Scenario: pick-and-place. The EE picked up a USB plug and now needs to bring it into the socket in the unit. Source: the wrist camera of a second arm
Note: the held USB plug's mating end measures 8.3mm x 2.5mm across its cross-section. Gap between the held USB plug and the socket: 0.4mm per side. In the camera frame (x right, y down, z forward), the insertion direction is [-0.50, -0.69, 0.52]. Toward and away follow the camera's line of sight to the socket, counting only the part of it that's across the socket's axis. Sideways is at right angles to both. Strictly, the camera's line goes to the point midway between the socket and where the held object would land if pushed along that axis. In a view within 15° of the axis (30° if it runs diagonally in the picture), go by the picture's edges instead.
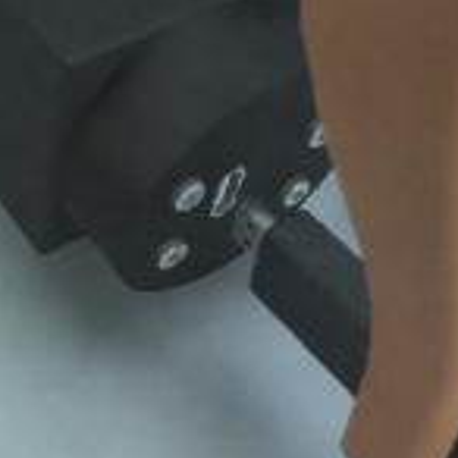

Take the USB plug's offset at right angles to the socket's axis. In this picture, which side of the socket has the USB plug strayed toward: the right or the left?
It has strayed toward the left.
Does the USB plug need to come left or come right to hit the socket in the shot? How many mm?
Right, 0.7 mm
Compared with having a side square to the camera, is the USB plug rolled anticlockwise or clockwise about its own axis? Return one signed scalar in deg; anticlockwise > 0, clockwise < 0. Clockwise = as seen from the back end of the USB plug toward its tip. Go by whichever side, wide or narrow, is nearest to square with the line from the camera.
-33
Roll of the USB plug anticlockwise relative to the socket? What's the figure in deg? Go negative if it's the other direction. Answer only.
2
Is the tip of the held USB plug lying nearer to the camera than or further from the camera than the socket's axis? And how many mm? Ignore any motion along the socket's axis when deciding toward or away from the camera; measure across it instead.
1.2 mm further
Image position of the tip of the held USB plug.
[240, 214]
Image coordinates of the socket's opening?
[227, 192]
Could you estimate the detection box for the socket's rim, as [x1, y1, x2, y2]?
[213, 170, 241, 214]
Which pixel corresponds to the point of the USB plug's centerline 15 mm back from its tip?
[318, 291]
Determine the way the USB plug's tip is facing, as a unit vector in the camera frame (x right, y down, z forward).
[-0.51, -0.65, 0.57]
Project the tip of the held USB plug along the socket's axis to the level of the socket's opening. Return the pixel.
[225, 198]
